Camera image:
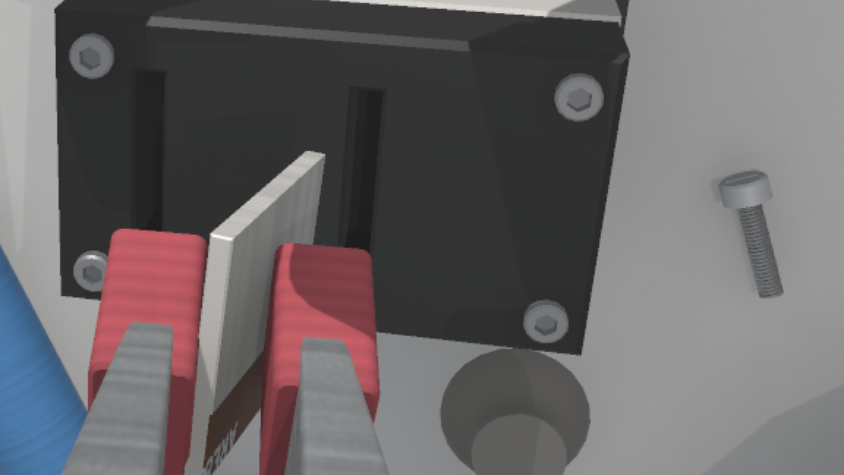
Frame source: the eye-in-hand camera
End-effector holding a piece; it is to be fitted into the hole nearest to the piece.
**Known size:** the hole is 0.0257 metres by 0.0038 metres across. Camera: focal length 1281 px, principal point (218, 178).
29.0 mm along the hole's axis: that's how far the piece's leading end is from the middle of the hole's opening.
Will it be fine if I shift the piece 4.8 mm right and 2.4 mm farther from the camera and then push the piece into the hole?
Not yet. Tilt the piece's back end 9.8° right and 6.0° farther from the camera, pivoting on its leading end. Turn it 3.0° counterclockwise, as seen from its back end. Then make that move, and guide it straight in.

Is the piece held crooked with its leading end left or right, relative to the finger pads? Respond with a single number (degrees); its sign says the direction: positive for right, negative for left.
17.8
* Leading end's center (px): (302, 255)
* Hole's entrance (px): (360, 184)
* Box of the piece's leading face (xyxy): [279, 150, 325, 357]
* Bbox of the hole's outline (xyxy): [339, 90, 382, 272]
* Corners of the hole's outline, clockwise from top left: (352, 90), (382, 92), (367, 272), (339, 269)
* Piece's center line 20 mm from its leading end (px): (247, 318)
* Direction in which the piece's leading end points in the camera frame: [0.32, -0.24, 0.91]
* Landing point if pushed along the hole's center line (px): (328, 159)
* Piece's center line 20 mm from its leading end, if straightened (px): (277, 346)
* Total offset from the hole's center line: 5.4 mm
